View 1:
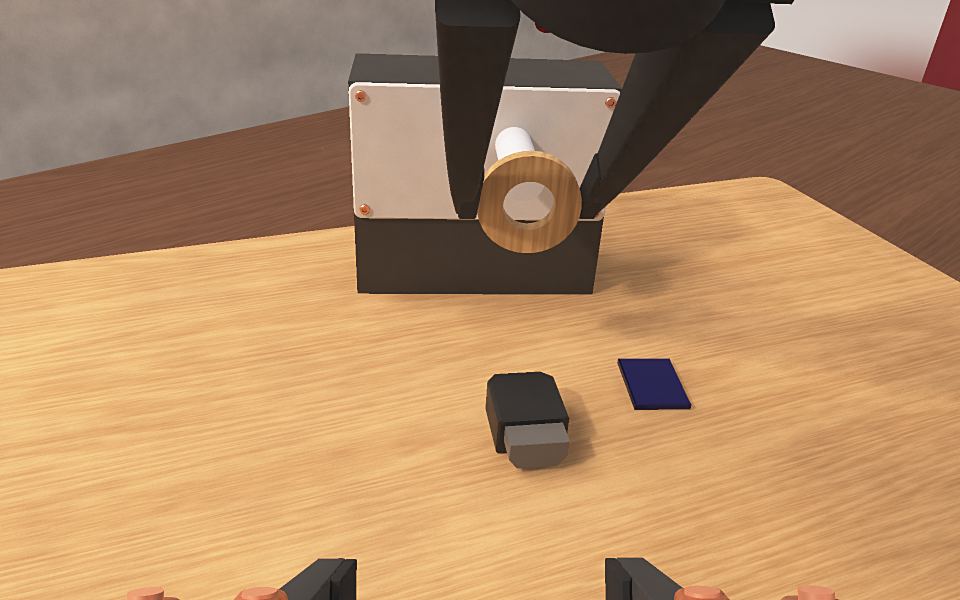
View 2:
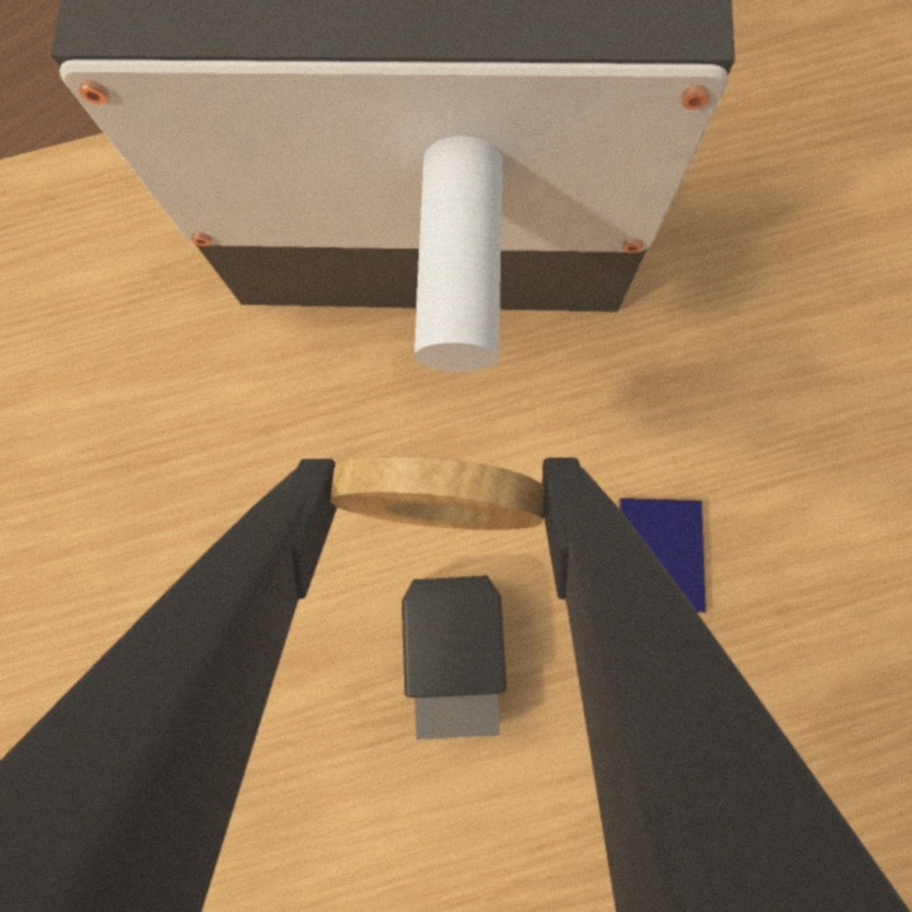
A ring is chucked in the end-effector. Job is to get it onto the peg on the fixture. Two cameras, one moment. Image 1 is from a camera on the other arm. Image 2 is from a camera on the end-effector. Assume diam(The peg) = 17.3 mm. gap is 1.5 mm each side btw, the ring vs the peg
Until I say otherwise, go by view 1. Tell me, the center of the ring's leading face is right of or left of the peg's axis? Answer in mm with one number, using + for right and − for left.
-0.7
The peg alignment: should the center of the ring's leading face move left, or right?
right
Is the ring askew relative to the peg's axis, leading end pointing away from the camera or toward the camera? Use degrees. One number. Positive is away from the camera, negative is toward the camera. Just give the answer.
+2
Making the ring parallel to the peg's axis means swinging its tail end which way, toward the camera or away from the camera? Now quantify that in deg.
away, 2°
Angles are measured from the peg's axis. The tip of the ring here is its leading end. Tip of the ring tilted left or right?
Right
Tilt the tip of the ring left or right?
Left
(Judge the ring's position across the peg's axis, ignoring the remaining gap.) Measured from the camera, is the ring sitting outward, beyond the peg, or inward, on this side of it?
Inward
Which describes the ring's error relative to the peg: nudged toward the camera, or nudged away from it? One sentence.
It's nudged toward the camera.
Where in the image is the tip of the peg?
[524, 182]
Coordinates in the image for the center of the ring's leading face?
[528, 199]
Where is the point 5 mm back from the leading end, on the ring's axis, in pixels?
[529, 205]
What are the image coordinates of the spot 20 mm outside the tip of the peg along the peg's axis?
[530, 202]
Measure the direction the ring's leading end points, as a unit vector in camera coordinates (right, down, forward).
[-0.01, -0.51, 0.86]
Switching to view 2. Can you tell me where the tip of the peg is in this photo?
[456, 357]
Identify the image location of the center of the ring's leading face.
[439, 481]
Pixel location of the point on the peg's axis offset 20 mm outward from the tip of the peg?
[453, 452]
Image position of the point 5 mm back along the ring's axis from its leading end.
[437, 506]
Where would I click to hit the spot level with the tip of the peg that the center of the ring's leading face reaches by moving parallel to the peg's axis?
[444, 350]
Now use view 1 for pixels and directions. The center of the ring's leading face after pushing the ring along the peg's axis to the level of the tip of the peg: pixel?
[520, 173]
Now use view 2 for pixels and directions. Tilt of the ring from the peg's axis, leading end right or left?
right
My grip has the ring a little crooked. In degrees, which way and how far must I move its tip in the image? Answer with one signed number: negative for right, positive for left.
3°
